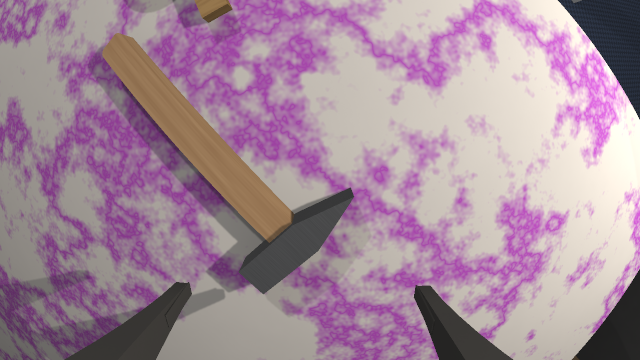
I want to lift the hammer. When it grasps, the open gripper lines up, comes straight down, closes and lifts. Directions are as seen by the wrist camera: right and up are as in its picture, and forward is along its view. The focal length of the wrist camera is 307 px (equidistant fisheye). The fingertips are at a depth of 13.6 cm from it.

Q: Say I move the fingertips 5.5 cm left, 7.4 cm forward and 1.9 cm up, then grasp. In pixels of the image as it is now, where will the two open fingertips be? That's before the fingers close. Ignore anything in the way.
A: (163, 225) and (306, 229)

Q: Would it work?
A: No.

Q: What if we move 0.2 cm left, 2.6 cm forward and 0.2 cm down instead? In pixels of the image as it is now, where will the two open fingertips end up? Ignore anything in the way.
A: (205, 276) and (397, 278)

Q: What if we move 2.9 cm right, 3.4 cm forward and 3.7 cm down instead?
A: (263, 328) and (438, 322)

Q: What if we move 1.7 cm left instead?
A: (162, 284) and (381, 293)

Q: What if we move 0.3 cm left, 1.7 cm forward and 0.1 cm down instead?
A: (198, 278) and (400, 281)
